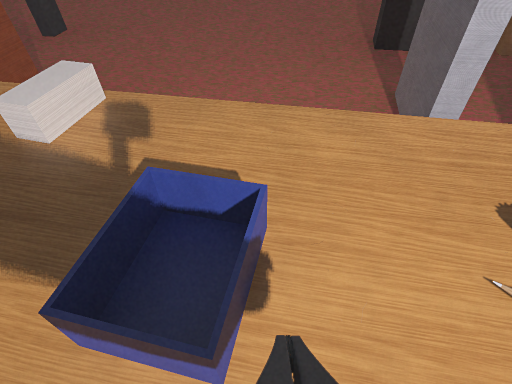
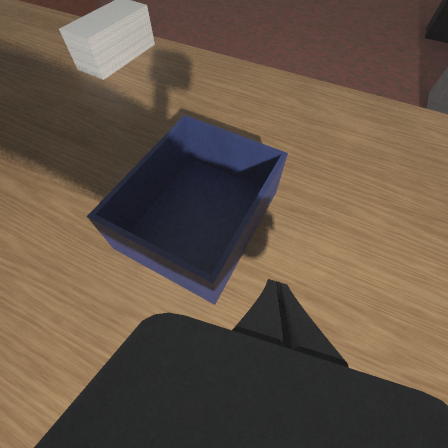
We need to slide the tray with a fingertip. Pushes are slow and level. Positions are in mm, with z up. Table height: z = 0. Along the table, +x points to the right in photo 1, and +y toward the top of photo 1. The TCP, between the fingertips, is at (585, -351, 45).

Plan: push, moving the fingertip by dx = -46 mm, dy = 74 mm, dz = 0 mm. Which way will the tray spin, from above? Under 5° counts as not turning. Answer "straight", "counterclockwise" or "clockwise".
counterclockwise

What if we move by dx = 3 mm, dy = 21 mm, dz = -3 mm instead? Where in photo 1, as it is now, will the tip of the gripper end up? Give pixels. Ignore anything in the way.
(289, 304)

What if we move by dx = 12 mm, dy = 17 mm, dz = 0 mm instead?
(308, 306)

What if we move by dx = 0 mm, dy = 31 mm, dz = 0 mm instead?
(283, 282)

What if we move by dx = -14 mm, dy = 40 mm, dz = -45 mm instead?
(260, 302)
